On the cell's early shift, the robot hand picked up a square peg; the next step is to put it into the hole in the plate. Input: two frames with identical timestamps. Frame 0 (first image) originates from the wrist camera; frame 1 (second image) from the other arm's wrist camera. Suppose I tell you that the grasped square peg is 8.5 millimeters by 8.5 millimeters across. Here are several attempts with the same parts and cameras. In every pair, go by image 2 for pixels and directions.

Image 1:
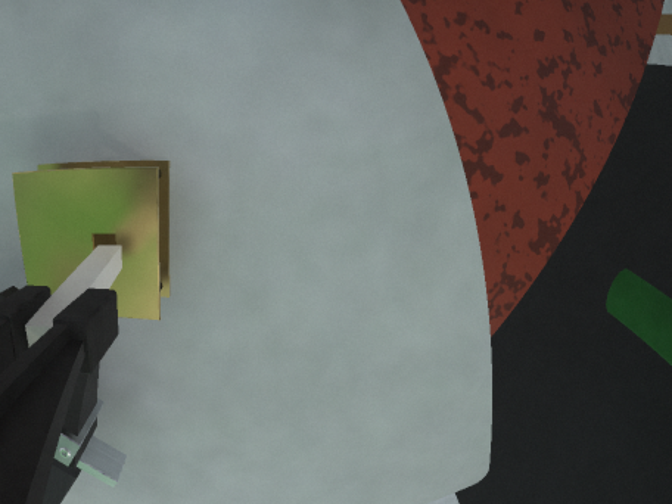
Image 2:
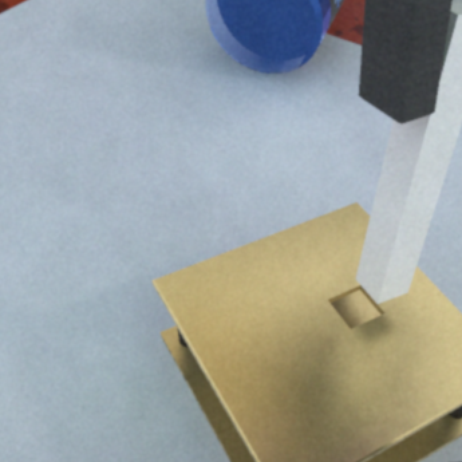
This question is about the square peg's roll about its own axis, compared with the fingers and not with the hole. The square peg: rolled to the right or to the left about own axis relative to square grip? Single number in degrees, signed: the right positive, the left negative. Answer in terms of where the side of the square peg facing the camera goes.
-1.1
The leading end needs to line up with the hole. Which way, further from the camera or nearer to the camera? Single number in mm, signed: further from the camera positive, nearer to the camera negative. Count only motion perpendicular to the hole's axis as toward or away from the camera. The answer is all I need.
-2.0
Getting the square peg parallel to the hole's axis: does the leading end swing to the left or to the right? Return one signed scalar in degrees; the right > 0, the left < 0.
0.9
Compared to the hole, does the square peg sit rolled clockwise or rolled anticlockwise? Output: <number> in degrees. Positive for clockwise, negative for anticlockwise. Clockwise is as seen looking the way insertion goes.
1.3
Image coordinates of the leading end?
(381, 285)
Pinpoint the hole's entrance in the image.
(356, 306)
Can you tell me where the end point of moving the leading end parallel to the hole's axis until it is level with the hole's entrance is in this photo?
(376, 304)

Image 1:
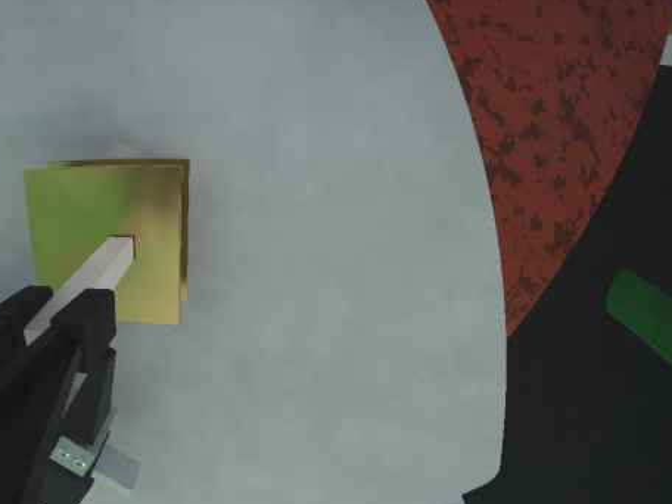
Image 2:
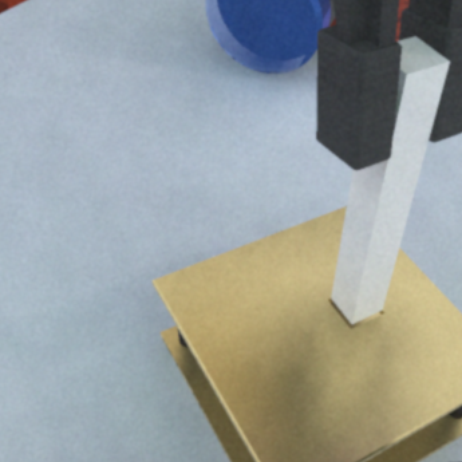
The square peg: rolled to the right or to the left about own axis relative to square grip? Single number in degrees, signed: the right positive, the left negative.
0.0
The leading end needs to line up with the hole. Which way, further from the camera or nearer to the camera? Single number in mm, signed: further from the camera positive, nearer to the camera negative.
0.0
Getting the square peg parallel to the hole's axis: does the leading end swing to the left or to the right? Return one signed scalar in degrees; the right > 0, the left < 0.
0.0
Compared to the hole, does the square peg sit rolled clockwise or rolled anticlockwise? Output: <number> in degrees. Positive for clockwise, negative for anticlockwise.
0.0
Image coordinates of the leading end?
(356, 304)
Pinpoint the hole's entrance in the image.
(356, 306)
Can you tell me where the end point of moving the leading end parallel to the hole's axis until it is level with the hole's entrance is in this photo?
(356, 306)

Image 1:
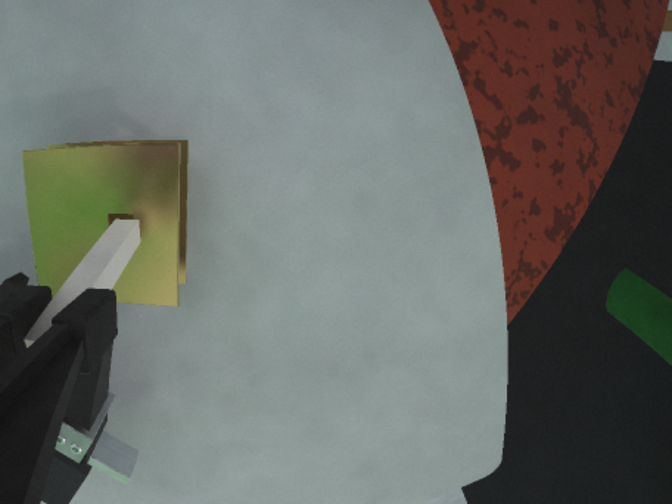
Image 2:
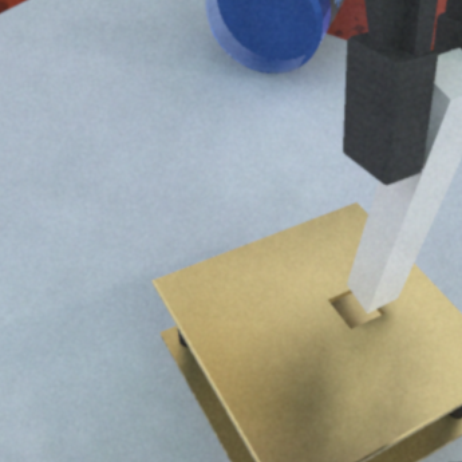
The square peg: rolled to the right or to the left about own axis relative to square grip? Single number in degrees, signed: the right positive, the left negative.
0.2
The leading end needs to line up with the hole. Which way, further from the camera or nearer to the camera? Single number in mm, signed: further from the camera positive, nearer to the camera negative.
-2.5
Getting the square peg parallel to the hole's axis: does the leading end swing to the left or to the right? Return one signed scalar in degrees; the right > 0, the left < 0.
3.7
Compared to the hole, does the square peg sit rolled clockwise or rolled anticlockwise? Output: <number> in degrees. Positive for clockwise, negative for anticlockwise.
0.0
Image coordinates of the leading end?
(372, 291)
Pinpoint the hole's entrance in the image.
(356, 306)
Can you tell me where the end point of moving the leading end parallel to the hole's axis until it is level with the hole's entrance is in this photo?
(369, 301)

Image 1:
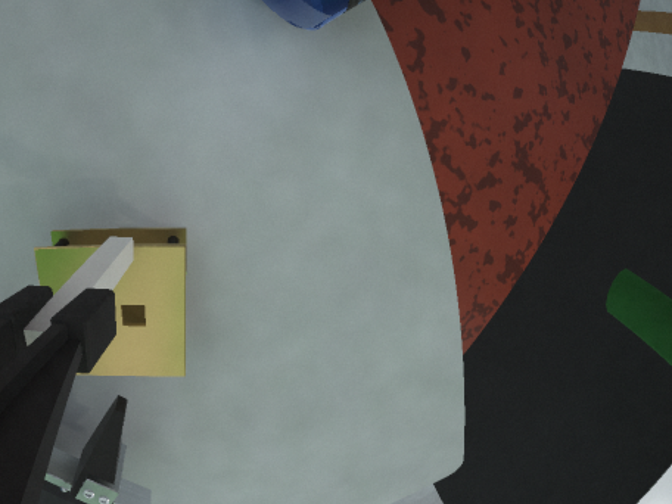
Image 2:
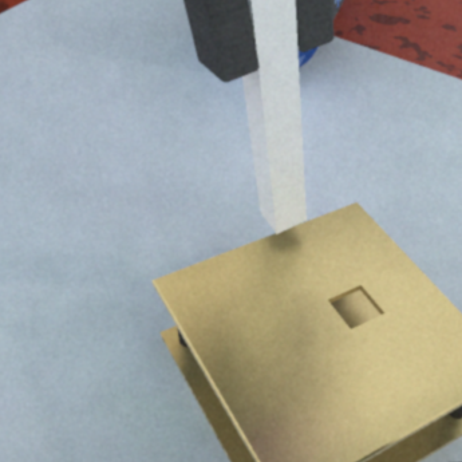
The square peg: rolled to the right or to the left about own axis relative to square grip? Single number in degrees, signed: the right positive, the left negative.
-1.1
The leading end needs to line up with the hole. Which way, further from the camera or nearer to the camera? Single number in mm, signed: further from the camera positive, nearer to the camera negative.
-22.2
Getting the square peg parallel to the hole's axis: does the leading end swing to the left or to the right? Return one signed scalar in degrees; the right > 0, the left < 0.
-6.0
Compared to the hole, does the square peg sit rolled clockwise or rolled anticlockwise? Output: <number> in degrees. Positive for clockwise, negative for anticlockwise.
1.1
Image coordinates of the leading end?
(283, 216)
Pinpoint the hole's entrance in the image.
(356, 306)
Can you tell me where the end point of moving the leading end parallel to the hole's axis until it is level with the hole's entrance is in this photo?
(282, 227)

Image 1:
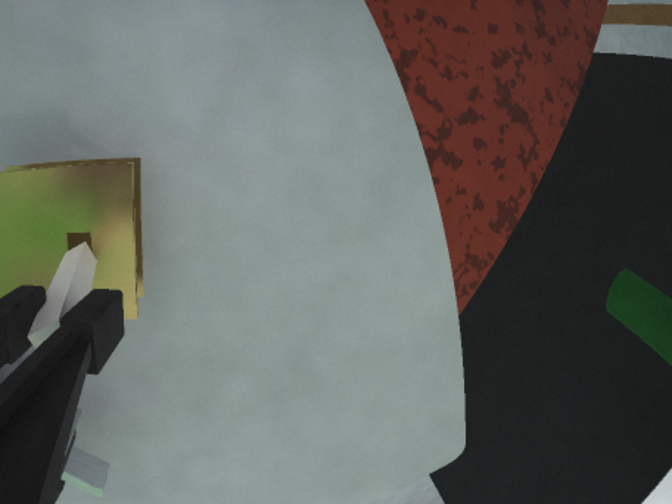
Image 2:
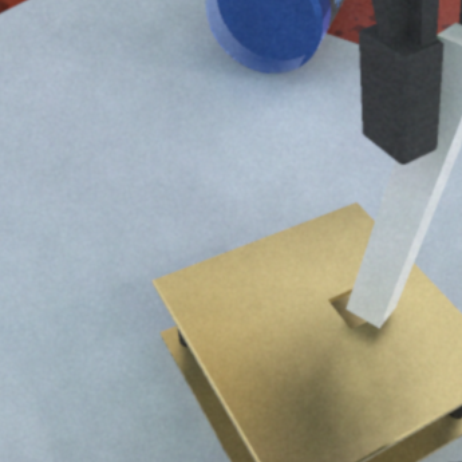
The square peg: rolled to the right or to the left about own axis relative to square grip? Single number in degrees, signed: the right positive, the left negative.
25.9
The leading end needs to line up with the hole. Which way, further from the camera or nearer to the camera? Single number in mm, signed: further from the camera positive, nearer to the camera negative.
1.6
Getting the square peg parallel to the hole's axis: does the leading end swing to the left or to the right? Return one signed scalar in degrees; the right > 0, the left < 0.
4.6
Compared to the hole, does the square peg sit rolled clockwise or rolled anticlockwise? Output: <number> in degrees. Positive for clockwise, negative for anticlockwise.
-25.4
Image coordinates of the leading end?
(371, 308)
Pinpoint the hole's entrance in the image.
(356, 306)
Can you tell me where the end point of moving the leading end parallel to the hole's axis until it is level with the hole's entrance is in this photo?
(369, 315)
